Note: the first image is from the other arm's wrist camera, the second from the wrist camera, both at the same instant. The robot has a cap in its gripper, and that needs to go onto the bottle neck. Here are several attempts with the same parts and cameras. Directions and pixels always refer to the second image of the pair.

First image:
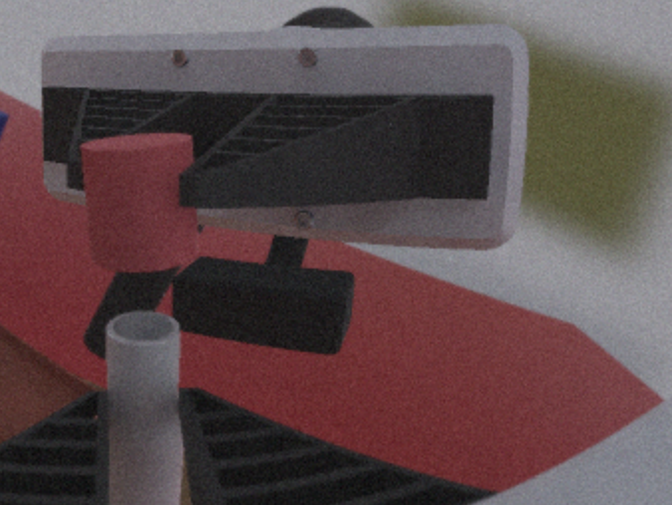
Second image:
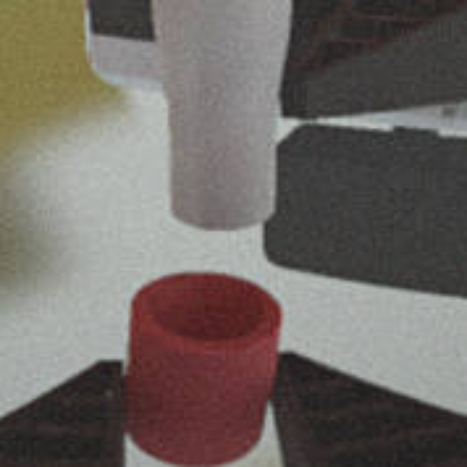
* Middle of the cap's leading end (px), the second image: (207, 307)
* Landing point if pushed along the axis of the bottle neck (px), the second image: (207, 225)

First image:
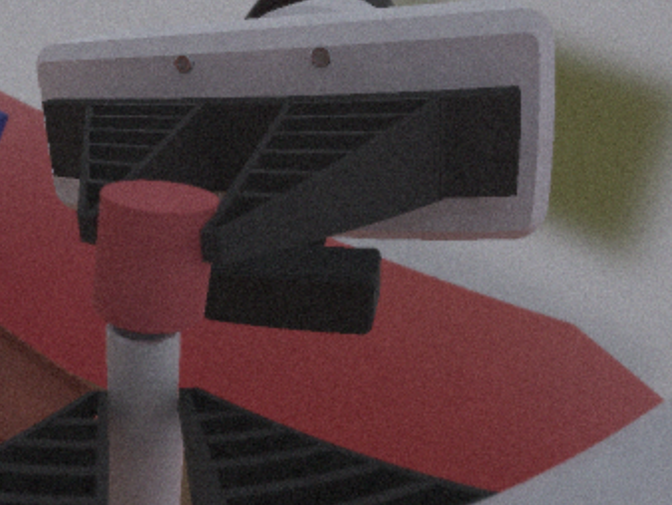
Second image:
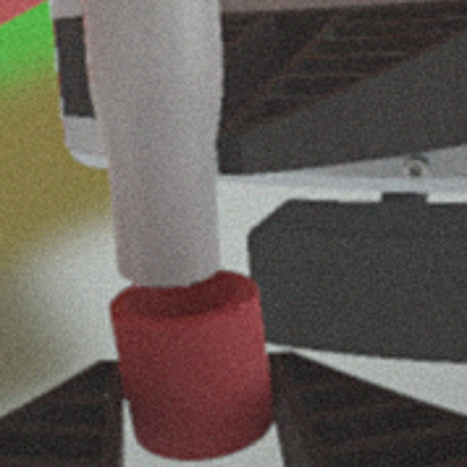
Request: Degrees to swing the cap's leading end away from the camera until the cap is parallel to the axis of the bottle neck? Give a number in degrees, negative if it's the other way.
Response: -3
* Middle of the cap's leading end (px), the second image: (182, 295)
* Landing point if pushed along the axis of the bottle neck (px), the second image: (180, 263)

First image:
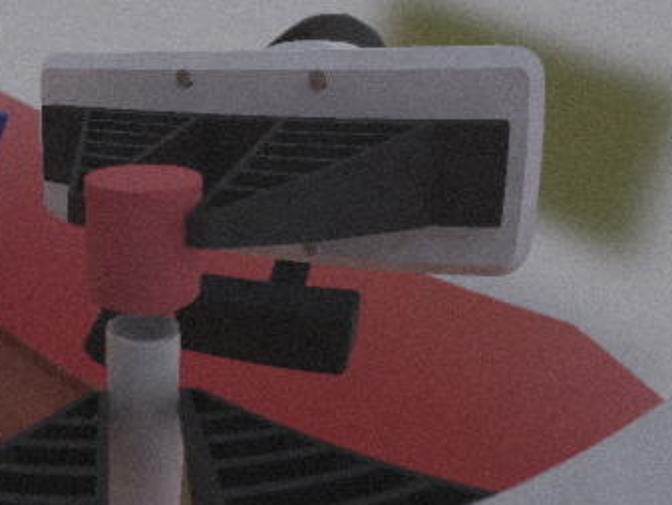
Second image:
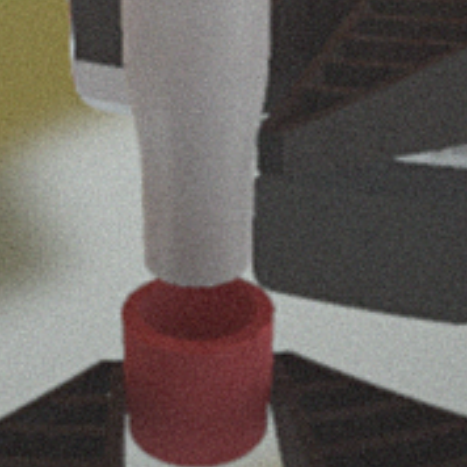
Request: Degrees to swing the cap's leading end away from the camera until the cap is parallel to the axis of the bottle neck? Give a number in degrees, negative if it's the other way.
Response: 0
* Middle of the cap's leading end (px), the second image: (197, 307)
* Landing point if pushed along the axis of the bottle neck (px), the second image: (197, 260)

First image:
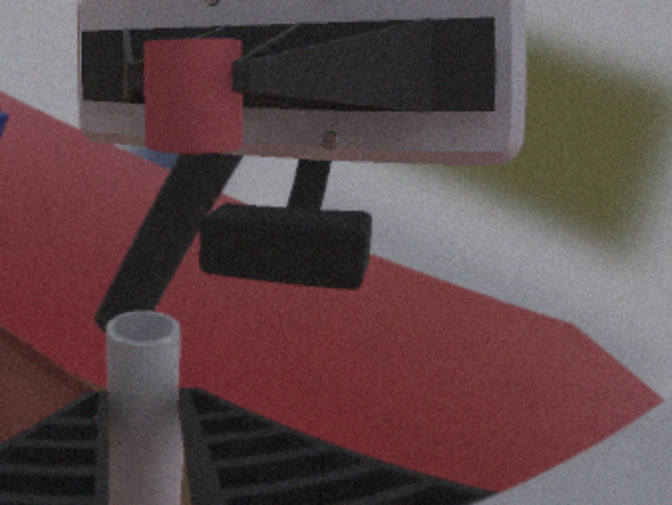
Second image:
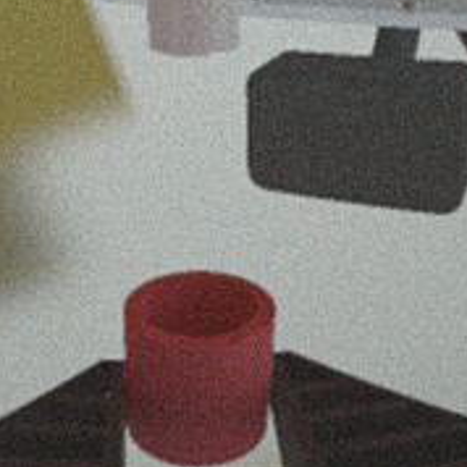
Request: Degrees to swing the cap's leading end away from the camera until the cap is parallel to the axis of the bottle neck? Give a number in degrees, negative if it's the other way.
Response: -2
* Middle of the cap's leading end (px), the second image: (199, 305)
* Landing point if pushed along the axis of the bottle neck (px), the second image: (198, 89)

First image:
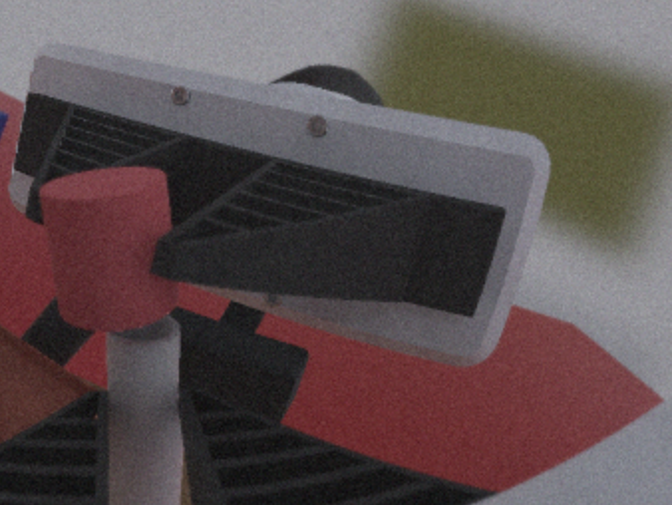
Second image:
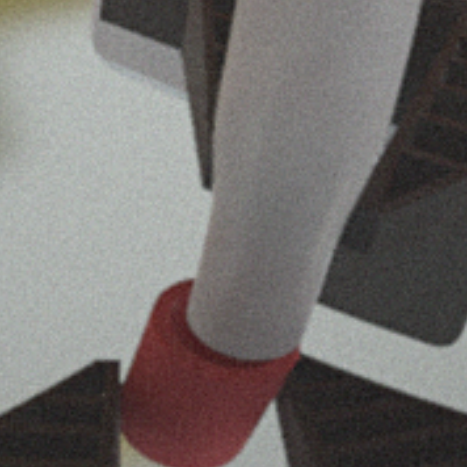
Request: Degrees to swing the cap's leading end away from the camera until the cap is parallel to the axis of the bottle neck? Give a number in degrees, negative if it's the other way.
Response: 2
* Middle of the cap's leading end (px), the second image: (227, 325)
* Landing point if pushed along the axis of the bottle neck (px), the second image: (241, 276)
